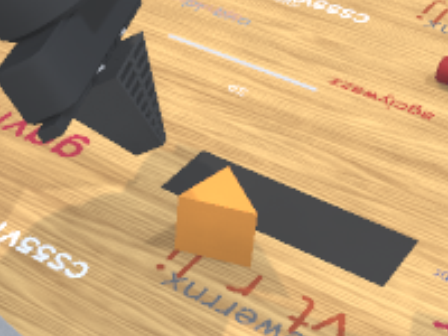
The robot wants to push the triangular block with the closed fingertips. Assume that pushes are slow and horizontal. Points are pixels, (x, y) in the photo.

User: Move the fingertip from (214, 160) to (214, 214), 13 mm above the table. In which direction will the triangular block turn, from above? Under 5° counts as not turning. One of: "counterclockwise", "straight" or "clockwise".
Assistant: clockwise
